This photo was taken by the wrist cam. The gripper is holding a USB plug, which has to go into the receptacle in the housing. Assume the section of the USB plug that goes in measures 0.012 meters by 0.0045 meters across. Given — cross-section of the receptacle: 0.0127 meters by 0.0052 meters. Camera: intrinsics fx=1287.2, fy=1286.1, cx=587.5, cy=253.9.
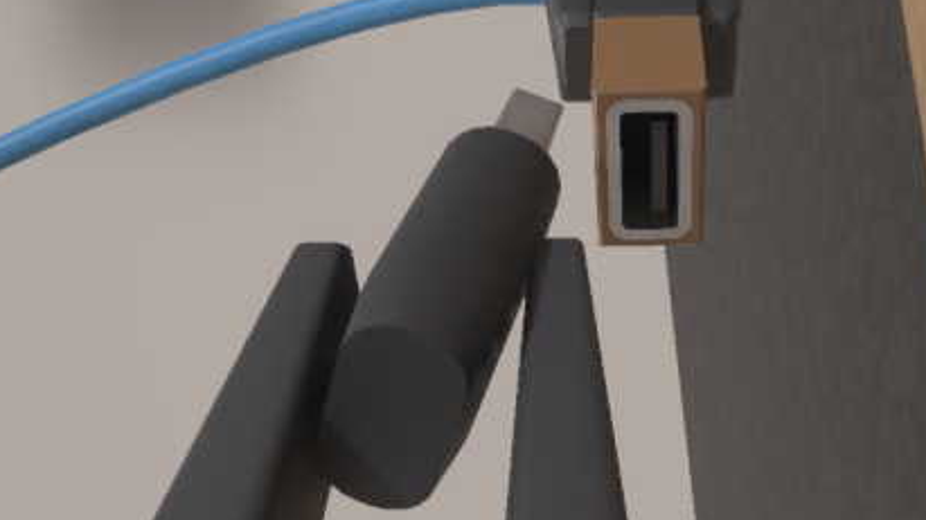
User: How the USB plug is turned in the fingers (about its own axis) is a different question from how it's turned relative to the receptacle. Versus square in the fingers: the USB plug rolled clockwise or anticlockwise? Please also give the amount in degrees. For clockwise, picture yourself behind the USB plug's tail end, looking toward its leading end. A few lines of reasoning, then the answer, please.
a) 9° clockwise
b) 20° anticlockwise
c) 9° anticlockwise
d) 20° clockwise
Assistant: Across its leading end, its midline runs from [496, 144] to [545, 162]
Square in the fingers, that would run from [495, 152] to [546, 155]
So it's rolled about 20° clockwise
Answer: d
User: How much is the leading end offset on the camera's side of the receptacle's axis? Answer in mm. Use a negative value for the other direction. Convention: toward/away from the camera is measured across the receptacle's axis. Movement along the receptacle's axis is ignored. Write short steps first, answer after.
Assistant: Leading end at [520, 153], receptacle at [649, 172]
Gap along the axis ≈ 2.1 mm
Pushed straight in, it lands at [522, 140]
Its miss has a component of 26.8 px nearer to the camera
Scale that way ≈ 9.42 px/mm
Offset = 26.8 / 9.42 = 2.8 mm
Answer: 2.8
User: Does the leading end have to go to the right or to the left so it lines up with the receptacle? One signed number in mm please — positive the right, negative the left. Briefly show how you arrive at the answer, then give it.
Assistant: Leading end at [520, 153], receptacle at [649, 172]
Gap along the axis ≈ 2.1 mm
Pushed straight in, it lands at [522, 140]
Its miss has a component of 128.6 px to the left
Scale that way ≈ 11.29 px/mm
Offset = 128.6 / 11.29 = 11.4 mm
Answer: 11.4
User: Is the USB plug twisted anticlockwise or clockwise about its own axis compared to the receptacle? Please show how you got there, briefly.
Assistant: Across its leading end, its midline runs from [496, 144] to [545, 162]
Matched to the receptacle, that would run from [495, 152] to [546, 155]
So it's rolled about 19° clockwise
Answer: clockwise
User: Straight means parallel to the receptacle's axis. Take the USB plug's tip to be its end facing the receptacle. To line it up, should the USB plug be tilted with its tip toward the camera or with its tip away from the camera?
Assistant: Tilt it 6° with its tip toward the camera.
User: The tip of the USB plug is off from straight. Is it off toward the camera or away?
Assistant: away
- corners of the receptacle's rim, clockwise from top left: [619, 112], [679, 110], [678, 228], [622, 229]
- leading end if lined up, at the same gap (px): [650, 185]
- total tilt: 11°
